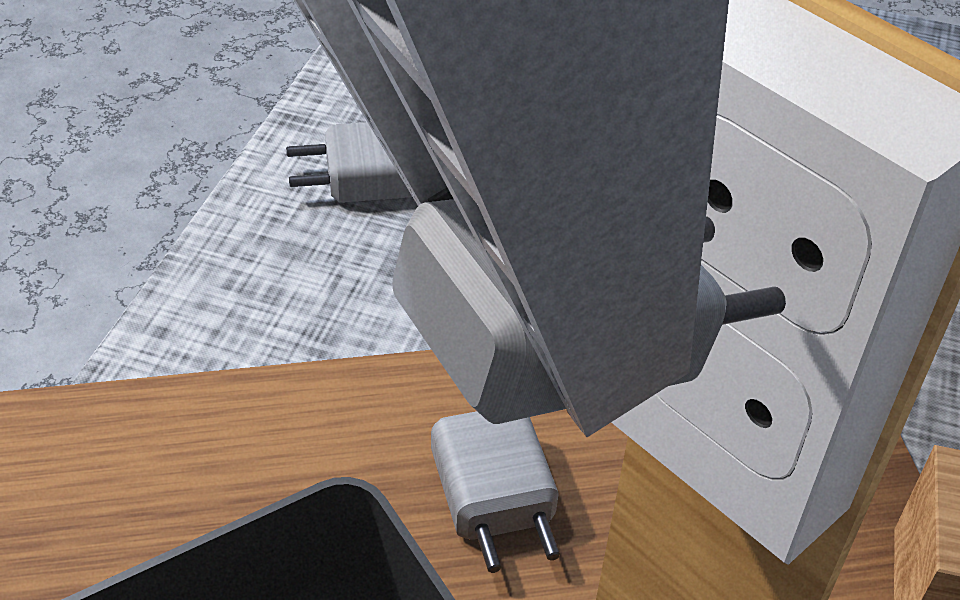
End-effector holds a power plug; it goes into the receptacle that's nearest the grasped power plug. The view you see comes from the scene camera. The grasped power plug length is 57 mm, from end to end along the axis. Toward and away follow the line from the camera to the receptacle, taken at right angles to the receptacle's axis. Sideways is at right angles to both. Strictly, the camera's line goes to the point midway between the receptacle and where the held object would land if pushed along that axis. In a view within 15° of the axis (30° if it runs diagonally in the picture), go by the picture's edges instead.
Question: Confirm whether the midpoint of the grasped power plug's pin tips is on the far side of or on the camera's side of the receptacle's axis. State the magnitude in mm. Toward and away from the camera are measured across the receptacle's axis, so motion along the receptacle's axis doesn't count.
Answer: Camera's side, 1.7 mm
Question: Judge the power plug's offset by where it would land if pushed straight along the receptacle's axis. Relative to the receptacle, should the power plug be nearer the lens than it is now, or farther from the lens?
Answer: Farther
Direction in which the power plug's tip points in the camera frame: [0.85, -0.14, 0.50]
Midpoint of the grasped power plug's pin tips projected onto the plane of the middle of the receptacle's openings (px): (779, 237)
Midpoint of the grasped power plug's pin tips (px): (742, 263)
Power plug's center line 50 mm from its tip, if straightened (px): (522, 420)
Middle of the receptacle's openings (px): (761, 224)
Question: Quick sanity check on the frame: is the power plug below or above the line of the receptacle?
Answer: Below
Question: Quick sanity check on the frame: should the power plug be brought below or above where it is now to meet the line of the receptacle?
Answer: Above
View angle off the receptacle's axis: 48.3°
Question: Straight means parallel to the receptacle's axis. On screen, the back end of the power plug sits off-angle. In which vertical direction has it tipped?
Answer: Up
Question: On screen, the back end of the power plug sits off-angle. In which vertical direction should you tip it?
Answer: Down
